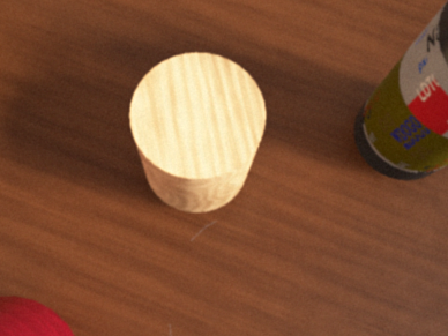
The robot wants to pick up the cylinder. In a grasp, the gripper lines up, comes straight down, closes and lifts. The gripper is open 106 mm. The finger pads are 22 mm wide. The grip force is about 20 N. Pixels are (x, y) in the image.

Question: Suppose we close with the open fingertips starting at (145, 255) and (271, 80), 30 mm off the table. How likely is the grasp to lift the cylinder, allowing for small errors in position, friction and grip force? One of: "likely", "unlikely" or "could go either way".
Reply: likely
